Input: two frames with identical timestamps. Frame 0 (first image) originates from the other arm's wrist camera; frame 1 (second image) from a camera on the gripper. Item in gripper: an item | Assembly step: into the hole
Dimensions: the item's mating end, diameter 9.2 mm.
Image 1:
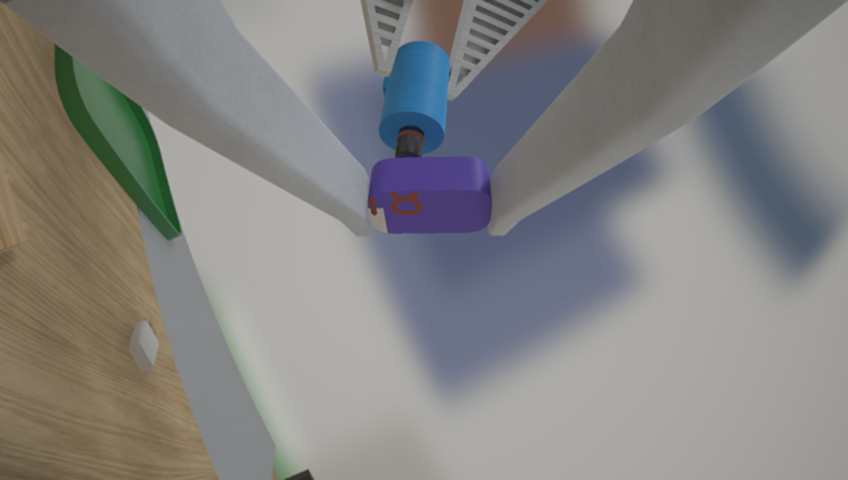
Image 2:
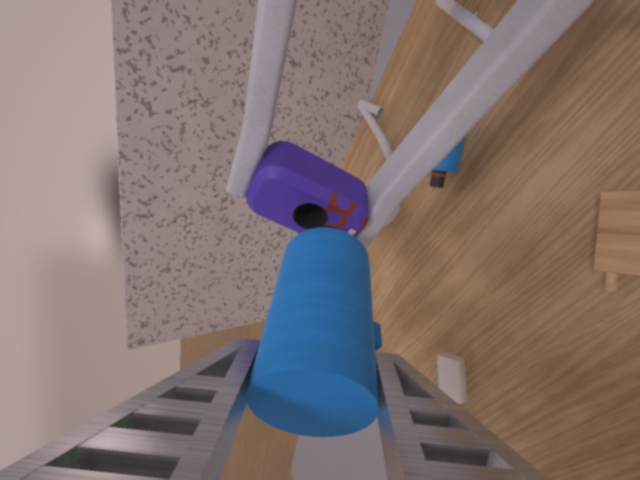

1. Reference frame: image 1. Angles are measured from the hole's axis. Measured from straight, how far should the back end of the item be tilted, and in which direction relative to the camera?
8°, away from the camera
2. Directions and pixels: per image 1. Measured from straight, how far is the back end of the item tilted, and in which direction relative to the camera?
8°, toward the camera
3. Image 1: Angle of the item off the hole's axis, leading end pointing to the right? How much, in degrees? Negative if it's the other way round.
-4
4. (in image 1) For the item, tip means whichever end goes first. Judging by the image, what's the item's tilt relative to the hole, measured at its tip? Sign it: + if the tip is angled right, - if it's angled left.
-4°
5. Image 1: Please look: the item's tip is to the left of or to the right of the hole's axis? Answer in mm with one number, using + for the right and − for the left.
-6
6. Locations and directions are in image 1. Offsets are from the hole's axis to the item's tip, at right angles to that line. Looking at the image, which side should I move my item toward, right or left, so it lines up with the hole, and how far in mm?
Right, 6 mm
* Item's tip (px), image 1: (408, 159)
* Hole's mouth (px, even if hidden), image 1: (427, 174)
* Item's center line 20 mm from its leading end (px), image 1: (413, 115)
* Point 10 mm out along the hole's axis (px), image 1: (427, 152)
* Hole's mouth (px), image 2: (310, 216)
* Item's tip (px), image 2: (328, 238)
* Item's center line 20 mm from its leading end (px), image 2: (323, 287)
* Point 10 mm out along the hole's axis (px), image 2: (306, 240)
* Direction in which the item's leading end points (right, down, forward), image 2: [0.08, -0.60, 0.80]
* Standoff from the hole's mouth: 6 mm
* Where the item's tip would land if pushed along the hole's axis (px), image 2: (329, 223)
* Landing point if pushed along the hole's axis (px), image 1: (407, 172)
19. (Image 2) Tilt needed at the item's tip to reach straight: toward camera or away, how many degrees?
Toward, 9°
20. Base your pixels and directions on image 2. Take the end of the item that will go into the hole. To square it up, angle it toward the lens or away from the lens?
Toward the lens
